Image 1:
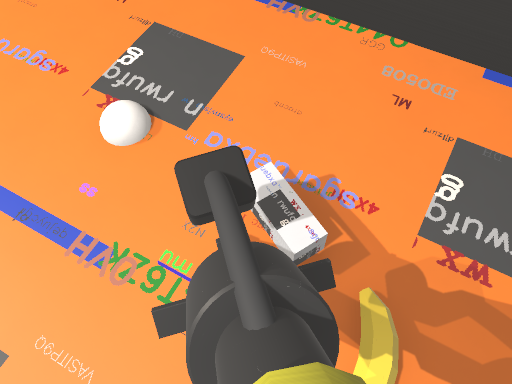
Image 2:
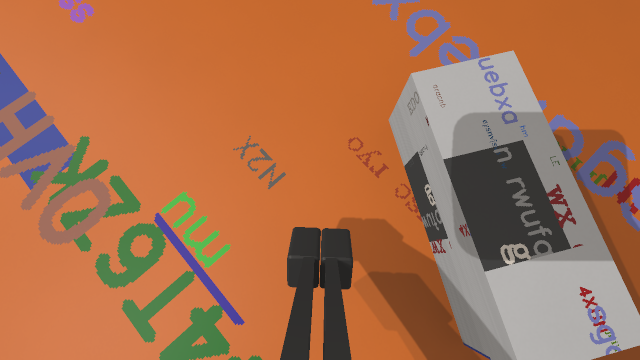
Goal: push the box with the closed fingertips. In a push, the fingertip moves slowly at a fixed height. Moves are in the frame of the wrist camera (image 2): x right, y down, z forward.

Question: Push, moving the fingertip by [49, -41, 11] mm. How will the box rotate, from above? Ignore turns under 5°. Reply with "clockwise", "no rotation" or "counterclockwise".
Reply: clockwise

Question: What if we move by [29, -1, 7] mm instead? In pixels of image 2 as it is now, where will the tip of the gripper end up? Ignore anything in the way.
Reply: [411, 233]

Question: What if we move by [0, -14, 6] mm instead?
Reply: [320, 194]

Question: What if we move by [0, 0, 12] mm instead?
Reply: [320, 234]
